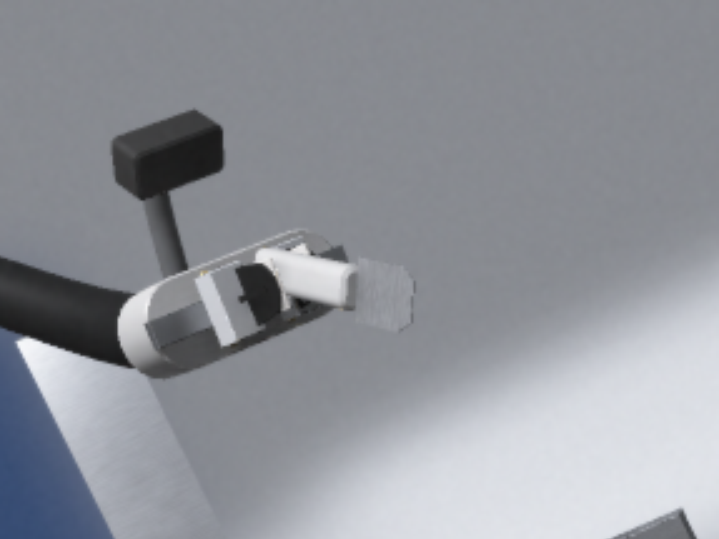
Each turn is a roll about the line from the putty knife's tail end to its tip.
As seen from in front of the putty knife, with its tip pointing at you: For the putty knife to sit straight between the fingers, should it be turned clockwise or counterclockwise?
Counterclockwise
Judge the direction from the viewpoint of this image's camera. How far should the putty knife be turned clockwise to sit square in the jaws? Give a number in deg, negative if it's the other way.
-18
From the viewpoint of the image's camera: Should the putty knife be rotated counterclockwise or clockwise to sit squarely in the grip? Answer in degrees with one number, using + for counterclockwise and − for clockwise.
18
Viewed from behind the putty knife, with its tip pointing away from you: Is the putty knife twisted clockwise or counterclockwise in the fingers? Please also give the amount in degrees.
Counterclockwise, 18°
